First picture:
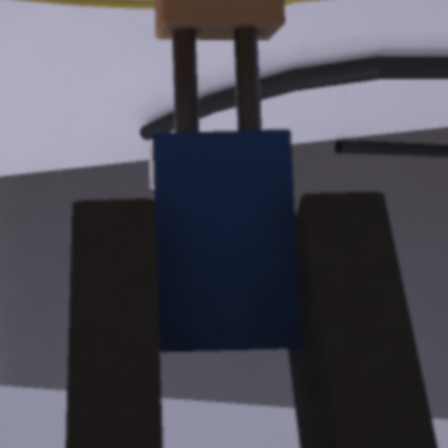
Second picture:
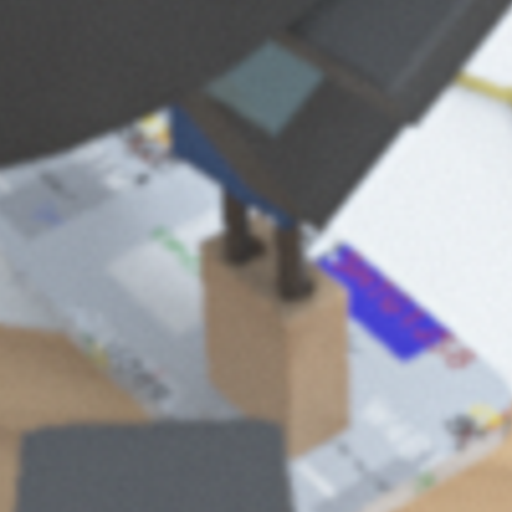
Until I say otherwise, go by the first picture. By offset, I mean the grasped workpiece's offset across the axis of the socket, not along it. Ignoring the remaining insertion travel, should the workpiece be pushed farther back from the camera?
Yes.
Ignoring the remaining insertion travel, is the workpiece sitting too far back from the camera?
No.
